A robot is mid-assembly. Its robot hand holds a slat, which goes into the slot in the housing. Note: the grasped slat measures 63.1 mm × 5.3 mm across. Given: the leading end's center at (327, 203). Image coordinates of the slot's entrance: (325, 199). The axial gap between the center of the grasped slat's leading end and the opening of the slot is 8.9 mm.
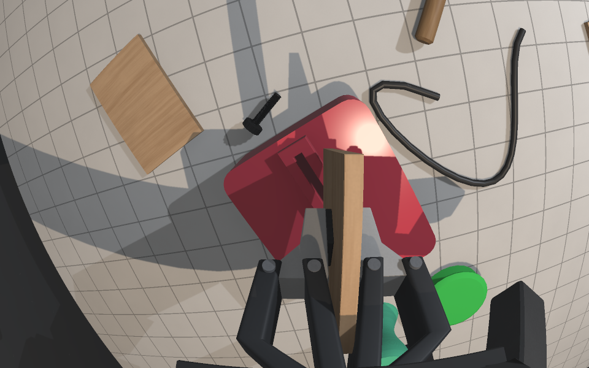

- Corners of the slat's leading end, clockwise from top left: (323, 148), (332, 148), (331, 255), (322, 255)
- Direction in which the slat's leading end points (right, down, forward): [0.02, -0.12, 0.99]
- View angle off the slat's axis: 12°
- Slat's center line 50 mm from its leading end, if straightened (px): (328, 250)
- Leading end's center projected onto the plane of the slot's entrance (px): (327, 197)
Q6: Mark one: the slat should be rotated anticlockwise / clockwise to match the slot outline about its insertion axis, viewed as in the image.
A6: anticlockwise
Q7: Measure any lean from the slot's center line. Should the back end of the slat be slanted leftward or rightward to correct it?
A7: It should be slanted leftward.
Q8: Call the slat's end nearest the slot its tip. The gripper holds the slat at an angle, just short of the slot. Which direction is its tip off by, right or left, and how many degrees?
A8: Left, 4 degrees
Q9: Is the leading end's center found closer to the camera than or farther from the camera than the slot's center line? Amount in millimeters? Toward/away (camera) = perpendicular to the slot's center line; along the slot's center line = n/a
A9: Closer, 1 mm
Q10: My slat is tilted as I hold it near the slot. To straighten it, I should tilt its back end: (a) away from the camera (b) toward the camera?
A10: a
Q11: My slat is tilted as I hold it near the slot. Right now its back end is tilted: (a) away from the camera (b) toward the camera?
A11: b
